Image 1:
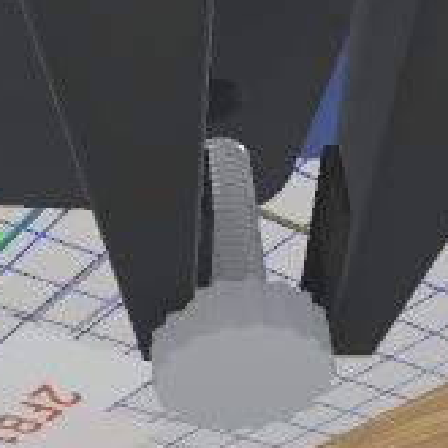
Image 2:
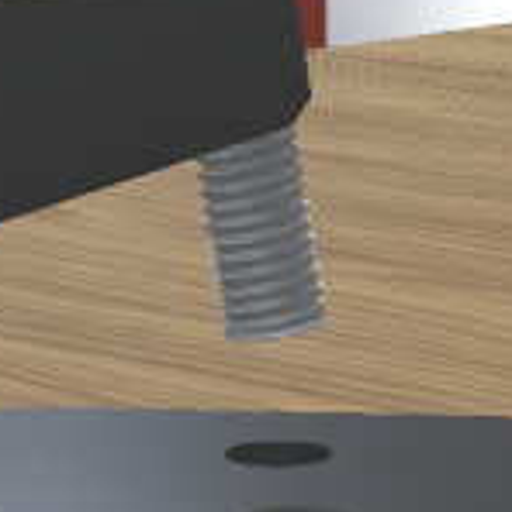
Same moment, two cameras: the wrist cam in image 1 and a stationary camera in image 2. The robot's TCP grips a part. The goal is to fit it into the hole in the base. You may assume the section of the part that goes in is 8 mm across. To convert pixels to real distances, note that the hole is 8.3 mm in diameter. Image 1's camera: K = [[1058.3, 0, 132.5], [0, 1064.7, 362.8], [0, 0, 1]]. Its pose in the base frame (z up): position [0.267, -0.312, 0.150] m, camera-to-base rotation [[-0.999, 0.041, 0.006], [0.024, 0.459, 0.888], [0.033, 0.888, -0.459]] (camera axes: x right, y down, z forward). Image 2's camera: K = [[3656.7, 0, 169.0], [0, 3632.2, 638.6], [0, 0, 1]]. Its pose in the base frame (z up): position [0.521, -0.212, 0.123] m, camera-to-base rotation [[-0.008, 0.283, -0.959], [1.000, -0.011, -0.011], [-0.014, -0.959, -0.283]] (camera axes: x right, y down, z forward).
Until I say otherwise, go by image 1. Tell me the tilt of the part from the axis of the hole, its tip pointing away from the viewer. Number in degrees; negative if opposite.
9
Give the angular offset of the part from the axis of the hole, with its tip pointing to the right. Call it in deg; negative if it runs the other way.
-1
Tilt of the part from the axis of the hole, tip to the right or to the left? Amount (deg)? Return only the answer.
Left, 1°
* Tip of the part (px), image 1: (217, 160)
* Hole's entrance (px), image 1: (212, 101)
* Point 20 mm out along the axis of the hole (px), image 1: (223, 232)
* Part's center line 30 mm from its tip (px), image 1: (241, 355)
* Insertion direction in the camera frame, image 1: [-0.03, -0.89, 0.46]
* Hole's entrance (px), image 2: (278, 453)
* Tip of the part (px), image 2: (276, 329)
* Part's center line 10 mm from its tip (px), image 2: (254, 197)
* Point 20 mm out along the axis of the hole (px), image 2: (276, 187)
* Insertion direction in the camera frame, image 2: [0.01, 0.96, 0.28]
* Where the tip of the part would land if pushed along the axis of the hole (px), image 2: (276, 453)
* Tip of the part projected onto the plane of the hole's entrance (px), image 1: (212, 100)
